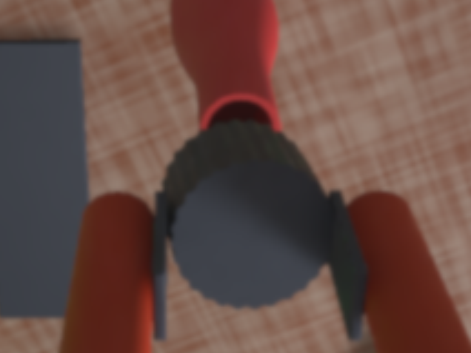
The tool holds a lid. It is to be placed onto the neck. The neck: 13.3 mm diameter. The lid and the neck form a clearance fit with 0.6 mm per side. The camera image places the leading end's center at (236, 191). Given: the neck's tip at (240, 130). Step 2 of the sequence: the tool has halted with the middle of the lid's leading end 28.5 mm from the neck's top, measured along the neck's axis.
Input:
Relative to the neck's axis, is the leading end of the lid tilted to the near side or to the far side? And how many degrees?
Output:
2° to the far side
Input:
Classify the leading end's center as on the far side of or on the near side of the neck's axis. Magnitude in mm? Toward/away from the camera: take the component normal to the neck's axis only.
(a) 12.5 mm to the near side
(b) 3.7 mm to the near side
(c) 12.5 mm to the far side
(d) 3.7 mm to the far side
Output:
b
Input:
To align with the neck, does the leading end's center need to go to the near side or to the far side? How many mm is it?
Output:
3.7 mm to the far side
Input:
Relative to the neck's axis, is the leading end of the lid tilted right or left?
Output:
Left
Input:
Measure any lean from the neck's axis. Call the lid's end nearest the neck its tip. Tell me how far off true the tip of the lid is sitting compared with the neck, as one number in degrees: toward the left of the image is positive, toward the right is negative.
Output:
6°
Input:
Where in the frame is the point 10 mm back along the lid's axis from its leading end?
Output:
(249, 224)
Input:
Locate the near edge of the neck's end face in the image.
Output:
(234, 92)
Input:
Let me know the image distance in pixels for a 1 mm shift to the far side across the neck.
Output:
5.7
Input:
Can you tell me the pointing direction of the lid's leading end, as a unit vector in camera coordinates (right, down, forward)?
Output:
[-0.10, -0.41, 0.91]
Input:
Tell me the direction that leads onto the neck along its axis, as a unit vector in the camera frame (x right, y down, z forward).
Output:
[0.00, -0.45, 0.89]
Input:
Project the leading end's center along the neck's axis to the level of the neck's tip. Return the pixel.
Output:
(226, 111)
